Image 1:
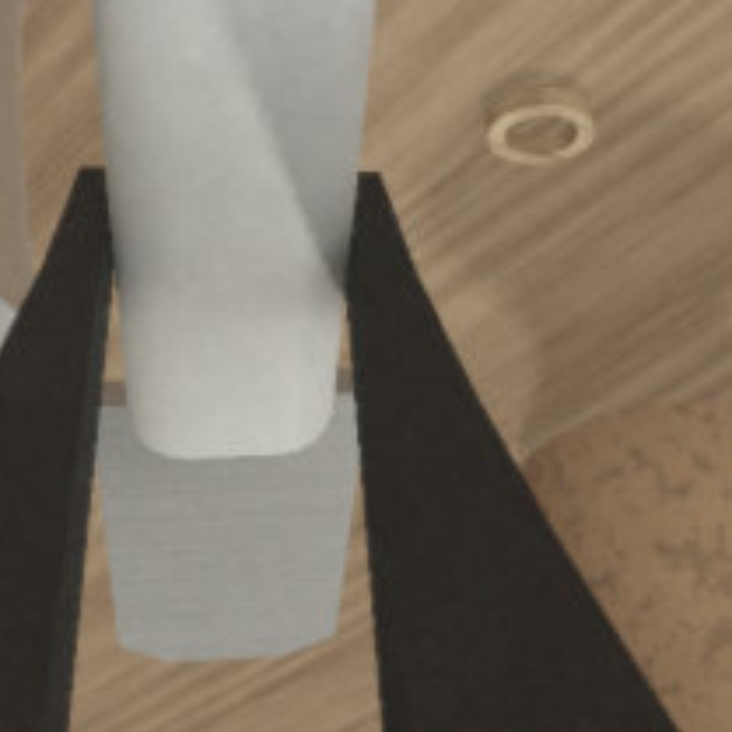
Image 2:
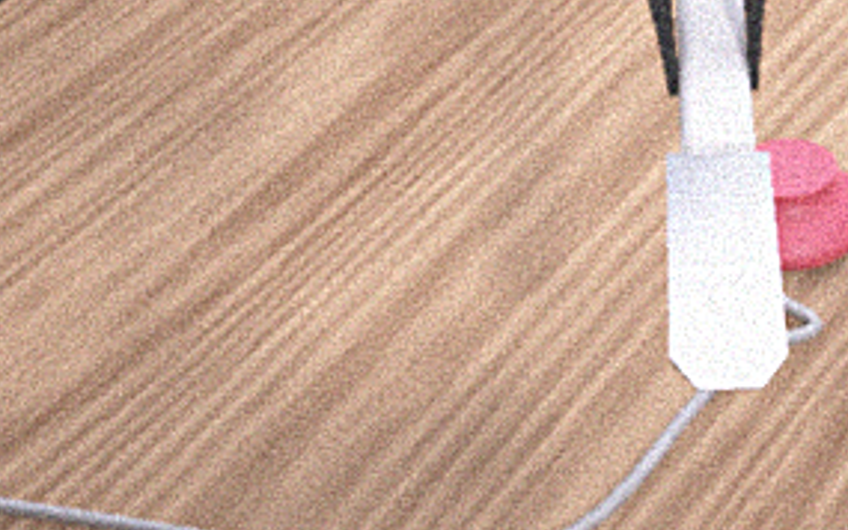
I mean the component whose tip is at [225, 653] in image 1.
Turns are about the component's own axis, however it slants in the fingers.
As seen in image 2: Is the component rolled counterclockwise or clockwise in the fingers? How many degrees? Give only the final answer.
Clockwise, 5°
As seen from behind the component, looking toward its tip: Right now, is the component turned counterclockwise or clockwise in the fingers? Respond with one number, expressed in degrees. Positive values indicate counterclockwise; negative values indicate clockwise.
5
